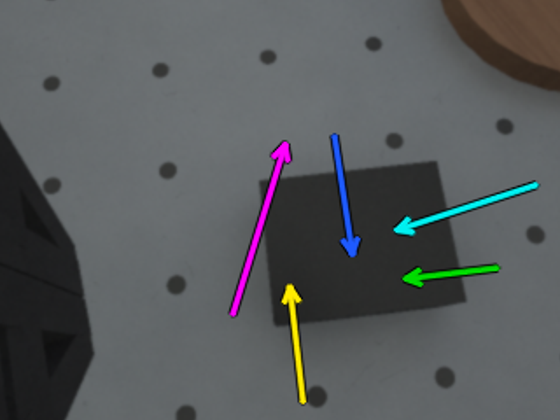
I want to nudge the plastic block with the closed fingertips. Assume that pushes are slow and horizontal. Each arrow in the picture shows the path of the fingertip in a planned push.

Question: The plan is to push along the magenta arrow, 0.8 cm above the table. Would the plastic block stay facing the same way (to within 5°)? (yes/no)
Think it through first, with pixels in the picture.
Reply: The push goes from [233, 313] to [285, 144].
In the picture, it goes mostly up.
The center of mass is at [354, 246].
The push's line passes left of the center of mass.
Pushing up, left of the center of mass, turns it clockwise.
Answer: no
